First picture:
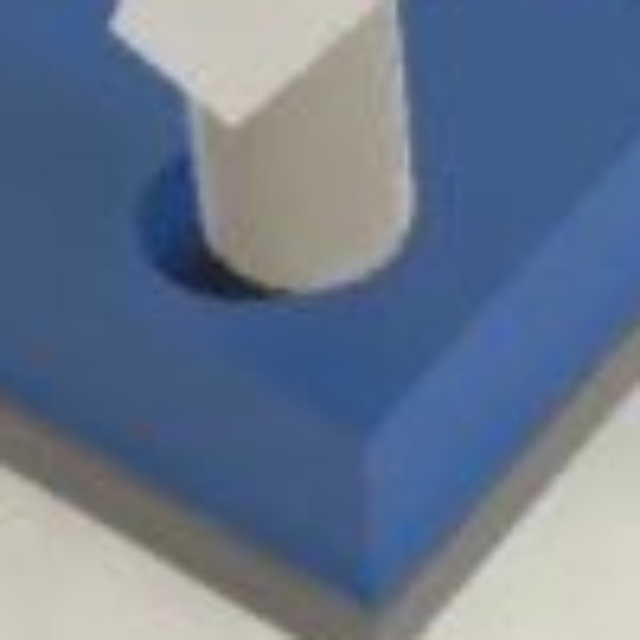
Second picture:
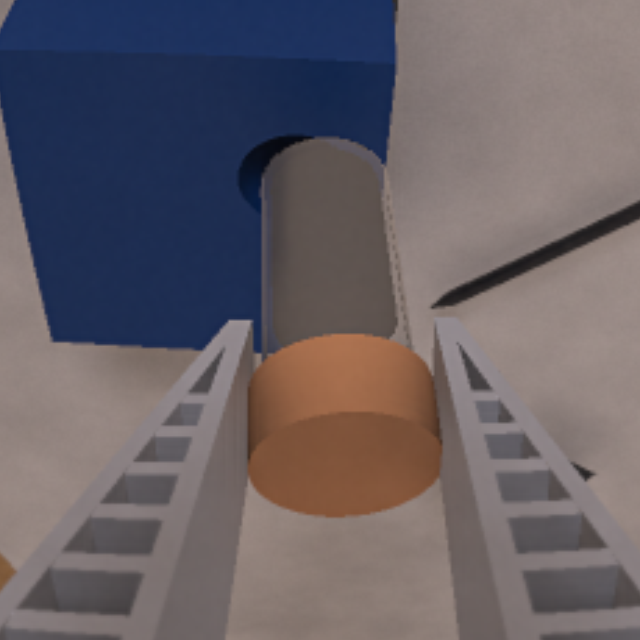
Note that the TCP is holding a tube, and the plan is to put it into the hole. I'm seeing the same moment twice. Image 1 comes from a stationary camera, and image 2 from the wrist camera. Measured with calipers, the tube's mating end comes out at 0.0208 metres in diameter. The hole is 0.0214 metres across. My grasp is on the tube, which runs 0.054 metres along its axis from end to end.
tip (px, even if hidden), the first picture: (307, 210)
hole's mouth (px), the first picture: (241, 219)
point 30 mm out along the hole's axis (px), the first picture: (230, 19)
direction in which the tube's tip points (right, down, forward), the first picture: [0.10, 0.69, 0.71]
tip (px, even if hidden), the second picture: (324, 183)
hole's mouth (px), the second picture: (296, 181)
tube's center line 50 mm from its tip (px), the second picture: (344, 441)
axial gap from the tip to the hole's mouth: 14 mm
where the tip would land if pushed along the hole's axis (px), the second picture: (326, 129)
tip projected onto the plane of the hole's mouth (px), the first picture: (311, 303)

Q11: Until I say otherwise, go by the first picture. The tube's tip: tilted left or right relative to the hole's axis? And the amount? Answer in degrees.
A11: right, 2°

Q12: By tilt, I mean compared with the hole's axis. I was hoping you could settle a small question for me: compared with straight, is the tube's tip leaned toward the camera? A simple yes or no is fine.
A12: No

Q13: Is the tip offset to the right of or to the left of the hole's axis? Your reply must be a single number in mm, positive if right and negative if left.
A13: +7

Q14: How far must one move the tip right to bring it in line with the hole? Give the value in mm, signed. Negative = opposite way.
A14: -7

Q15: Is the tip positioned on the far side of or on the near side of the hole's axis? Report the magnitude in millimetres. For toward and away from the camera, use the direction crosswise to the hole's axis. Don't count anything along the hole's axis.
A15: near side, 11 mm

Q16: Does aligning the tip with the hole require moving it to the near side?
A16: no

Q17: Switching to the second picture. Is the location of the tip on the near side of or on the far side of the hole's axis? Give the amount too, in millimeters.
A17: near side, 12 mm

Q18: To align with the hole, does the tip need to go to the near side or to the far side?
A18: far side
